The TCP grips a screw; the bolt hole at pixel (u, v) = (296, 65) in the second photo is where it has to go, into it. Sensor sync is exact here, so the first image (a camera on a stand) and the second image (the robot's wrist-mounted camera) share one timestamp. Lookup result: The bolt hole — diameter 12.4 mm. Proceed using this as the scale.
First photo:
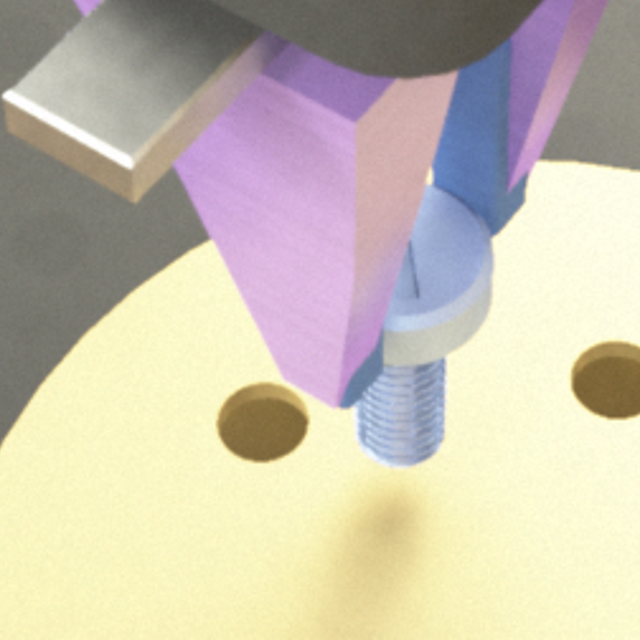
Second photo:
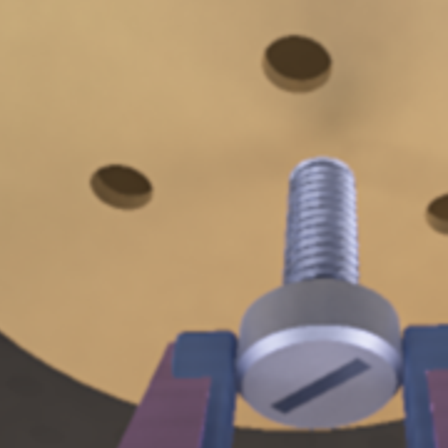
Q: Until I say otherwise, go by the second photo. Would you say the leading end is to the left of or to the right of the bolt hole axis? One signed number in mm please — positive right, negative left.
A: +7
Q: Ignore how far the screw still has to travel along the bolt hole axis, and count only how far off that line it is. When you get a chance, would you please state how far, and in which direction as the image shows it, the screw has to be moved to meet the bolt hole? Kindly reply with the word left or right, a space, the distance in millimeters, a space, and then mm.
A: left 7 mm
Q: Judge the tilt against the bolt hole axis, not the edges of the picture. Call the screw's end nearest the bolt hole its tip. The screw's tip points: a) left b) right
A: a
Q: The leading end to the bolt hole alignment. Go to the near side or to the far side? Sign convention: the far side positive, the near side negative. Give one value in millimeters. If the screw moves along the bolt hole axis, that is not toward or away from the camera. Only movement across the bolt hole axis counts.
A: -18
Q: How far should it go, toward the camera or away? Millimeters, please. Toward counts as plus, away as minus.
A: +18 mm
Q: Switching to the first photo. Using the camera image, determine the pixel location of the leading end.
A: (400, 431)
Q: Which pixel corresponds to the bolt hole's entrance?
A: (262, 422)
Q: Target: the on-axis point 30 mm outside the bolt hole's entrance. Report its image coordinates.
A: (243, 294)
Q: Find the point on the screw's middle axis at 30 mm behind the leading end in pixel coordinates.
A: (399, 289)
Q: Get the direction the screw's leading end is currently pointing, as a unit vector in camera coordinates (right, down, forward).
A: [0.05, 0.71, 0.70]
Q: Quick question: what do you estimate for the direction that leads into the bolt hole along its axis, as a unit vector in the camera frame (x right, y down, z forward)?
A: [0.09, 0.67, 0.74]
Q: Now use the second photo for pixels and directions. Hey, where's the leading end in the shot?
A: (322, 179)
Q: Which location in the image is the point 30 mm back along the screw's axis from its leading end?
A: (320, 330)
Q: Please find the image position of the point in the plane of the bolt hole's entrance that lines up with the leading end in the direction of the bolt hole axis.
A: (325, 149)
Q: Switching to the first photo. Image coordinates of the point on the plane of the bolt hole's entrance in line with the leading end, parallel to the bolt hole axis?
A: (403, 464)
